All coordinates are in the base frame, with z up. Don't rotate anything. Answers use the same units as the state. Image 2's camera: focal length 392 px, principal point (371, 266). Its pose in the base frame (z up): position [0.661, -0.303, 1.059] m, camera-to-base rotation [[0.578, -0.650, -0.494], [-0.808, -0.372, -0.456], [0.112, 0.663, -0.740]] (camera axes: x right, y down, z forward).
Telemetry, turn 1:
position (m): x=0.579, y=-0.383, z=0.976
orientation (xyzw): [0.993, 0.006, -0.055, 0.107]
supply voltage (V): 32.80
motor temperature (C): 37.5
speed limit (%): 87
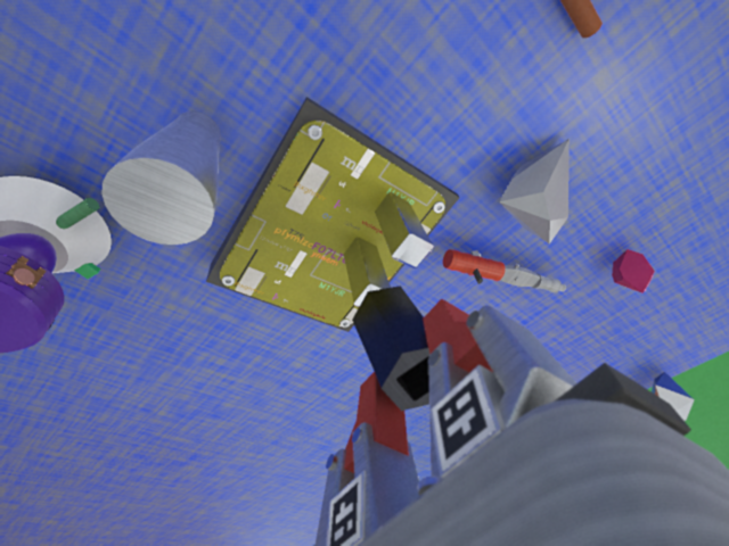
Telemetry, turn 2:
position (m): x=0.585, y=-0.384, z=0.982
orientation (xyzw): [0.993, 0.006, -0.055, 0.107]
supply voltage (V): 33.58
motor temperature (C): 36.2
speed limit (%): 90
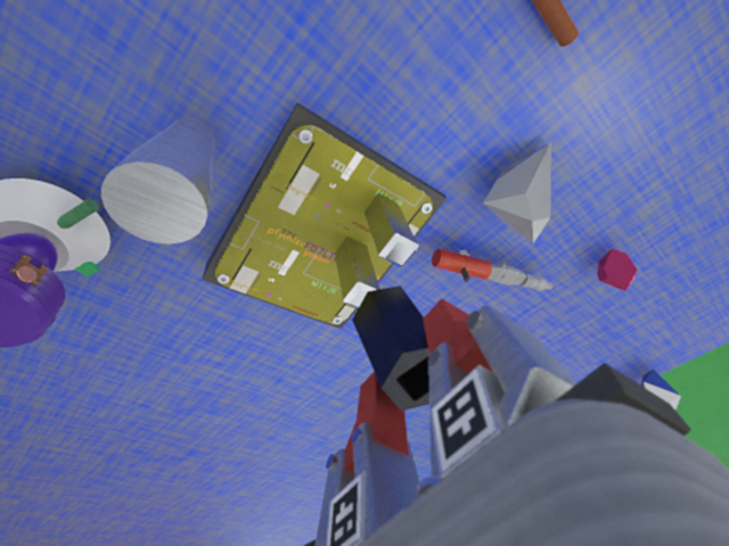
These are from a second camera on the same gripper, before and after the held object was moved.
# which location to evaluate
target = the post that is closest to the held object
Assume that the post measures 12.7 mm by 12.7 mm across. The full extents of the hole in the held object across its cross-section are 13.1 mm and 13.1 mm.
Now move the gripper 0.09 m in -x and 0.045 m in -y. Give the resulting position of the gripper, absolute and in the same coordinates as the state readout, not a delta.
x=0.495, y=-0.429, z=0.982

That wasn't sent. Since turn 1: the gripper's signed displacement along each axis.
x=0.006, y=-0.001, z=0.006
